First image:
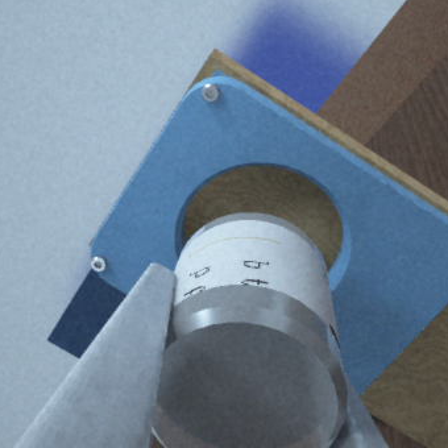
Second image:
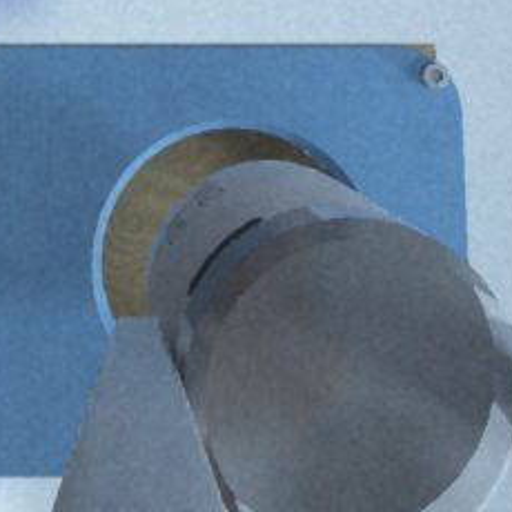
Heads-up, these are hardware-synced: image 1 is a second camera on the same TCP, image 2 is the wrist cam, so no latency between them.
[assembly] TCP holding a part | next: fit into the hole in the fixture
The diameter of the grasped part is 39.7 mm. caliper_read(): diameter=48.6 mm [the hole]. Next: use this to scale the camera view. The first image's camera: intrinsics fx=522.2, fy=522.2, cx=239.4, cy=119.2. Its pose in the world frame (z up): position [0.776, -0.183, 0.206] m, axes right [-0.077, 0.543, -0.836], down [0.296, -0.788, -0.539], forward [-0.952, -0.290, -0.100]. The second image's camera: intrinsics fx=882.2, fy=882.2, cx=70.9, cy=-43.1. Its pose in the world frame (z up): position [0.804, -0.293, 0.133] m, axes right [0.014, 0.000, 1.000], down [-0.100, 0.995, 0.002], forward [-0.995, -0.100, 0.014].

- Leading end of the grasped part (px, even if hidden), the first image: x=251, y=278
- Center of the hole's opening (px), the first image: x=261, y=244
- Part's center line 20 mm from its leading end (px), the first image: x=247, y=326
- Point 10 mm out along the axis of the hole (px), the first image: x=260, y=263
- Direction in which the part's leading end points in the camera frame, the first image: [0.07, -0.26, 0.96]
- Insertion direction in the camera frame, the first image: [0.08, -0.30, 0.95]
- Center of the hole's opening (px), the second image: x=236, y=265
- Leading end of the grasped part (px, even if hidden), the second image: x=266, y=282
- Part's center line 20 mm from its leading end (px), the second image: x=302, y=326
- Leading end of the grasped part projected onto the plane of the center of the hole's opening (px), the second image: x=244, y=257
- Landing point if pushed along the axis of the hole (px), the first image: x=254, y=245
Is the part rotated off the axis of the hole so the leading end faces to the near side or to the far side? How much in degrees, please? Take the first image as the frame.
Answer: 2° to the far side
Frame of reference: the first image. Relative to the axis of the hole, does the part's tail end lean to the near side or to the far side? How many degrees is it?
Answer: 2° to the near side
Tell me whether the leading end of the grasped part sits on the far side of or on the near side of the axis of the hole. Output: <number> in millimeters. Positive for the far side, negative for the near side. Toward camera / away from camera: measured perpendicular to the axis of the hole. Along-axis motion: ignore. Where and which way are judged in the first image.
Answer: 0.4
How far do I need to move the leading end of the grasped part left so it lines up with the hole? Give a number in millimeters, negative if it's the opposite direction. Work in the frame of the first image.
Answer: -2.1
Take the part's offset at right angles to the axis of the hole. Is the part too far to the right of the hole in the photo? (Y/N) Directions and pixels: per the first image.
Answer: N
